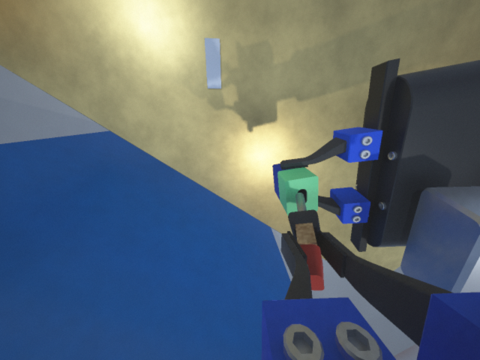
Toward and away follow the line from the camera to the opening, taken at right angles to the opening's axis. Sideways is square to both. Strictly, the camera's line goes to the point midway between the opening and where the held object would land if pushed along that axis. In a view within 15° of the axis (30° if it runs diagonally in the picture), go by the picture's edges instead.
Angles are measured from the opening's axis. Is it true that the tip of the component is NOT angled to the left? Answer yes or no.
yes
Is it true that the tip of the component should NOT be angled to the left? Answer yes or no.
no
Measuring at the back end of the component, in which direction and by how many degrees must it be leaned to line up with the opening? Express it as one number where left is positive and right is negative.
-17°
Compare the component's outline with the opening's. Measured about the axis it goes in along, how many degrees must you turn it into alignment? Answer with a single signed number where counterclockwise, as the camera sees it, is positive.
-10 degrees
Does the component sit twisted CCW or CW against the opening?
It sits twisted 10° CCW.
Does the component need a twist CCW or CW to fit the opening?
It needs a 10° twist CW.
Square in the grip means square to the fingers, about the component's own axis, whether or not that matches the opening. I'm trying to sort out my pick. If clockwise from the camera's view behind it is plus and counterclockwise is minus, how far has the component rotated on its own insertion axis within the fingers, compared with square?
-20°
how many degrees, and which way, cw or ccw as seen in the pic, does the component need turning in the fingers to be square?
20° cw
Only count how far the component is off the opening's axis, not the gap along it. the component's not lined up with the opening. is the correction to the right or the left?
to the right
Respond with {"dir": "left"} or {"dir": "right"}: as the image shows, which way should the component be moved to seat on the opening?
{"dir": "right"}
